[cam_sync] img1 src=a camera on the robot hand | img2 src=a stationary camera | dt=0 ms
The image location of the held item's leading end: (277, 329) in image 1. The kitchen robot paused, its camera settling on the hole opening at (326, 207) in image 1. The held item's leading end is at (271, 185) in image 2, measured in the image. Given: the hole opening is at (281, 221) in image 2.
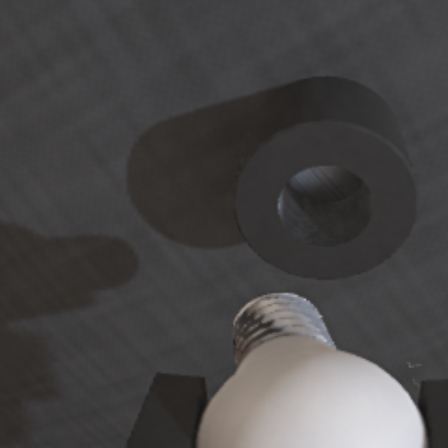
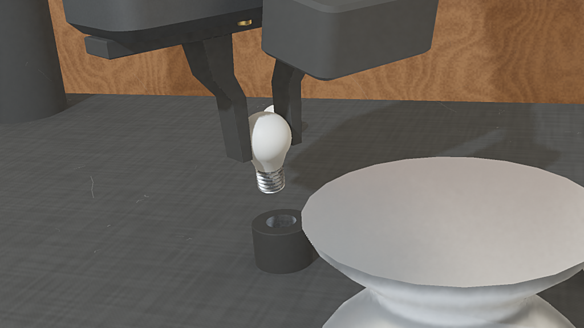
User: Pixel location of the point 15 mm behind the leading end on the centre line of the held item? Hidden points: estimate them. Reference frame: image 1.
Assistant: (295, 394)

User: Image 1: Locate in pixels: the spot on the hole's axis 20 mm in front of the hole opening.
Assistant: (327, 302)

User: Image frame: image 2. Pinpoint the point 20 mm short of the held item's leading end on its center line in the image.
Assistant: (266, 147)

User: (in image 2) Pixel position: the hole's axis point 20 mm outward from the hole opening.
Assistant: (277, 176)

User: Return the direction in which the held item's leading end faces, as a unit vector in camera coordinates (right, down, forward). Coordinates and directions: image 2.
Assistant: [0.08, 0.79, 0.60]

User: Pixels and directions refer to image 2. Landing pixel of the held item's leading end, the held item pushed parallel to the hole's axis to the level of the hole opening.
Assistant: (273, 208)

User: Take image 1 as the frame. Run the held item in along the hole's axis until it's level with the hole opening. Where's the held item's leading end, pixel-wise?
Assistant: (281, 281)

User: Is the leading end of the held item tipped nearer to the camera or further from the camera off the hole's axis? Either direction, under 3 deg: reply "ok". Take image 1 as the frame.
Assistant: further

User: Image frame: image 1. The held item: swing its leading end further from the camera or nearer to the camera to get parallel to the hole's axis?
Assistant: nearer

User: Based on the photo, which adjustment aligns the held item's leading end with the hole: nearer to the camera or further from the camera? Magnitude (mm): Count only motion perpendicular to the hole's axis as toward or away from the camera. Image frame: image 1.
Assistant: nearer, 12.8 mm

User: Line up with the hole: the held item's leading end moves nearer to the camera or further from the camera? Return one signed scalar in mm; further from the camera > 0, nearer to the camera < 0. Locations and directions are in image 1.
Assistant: -12.8

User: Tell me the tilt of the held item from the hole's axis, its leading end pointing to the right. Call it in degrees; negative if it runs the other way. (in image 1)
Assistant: -10

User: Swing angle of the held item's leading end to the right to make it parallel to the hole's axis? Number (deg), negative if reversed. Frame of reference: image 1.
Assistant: 10

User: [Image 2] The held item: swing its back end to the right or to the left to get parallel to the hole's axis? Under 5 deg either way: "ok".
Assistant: ok
